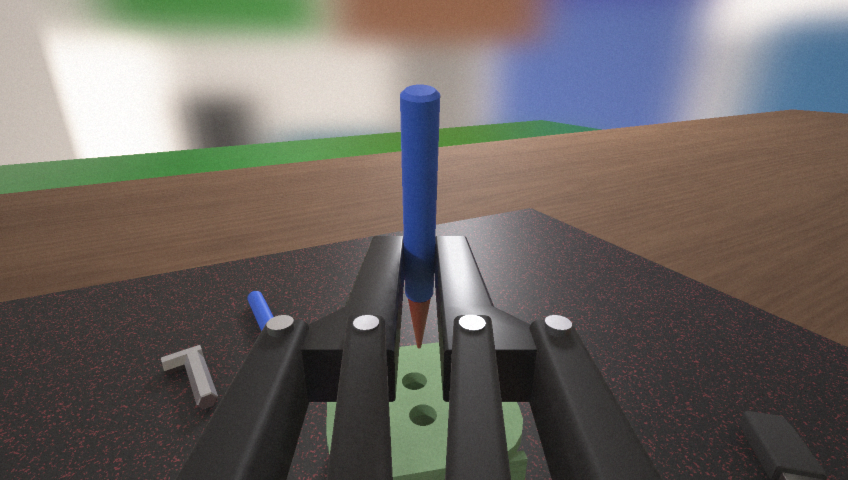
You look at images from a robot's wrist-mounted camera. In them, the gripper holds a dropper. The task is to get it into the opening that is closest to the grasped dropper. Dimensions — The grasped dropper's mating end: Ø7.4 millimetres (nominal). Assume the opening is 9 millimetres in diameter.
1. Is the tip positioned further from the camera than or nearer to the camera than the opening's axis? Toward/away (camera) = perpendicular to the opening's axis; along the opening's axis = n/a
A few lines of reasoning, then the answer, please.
Tip at (419, 346), opening at (414, 380)
Gap along the axis ≈ 15.9 mm
Pushed straight in, it lands at (419, 383)
Its miss has a component of 3.1 px nearer to the camera
Scale that way ≈ 1.98 px/mm
Offset = 3.1 / 1.98 = 1.6 mm
Answer: Nearer

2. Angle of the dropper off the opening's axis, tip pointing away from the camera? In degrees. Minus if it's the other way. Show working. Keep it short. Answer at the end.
If it were straight, the dropper would be seen about 53° from end-on
It's seen about 36° from end-on
Its top leans 53 - 36 = 17° nearer to the camera, so its tip points further from the camera
Answer: 17

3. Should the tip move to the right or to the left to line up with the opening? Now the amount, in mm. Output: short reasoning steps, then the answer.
Tip at (419, 346), opening at (414, 380)
Gap along the axis ≈ 15.9 mm
Pushed straight in, it lands at (419, 383)
Its miss has a component of 4.8 px to the right
Scale that way ≈ 2.82 px/mm
Offset = 4.8 / 2.82 = 1.7 mm
Answer: 1.7 mm left

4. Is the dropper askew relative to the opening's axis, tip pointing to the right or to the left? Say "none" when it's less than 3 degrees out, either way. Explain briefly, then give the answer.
Tip at (419, 346)
50 mm back along its center line: (419, 231)
If it were straight, that would be at (419, 206)
The difference has a component of 0.1 px to the right
At about 3.57 px/mm, that's 0.1 / 3.57 = 0.0 mm
Its top leans asin(0.0 / 50) = 0° that way
Answer: none
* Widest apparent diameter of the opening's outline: 25 px
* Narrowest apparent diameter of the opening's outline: 17 px
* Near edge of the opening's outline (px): (414, 389)
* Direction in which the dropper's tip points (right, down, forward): [0.00, 0.78, 0.63]
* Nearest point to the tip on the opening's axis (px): (414, 344)
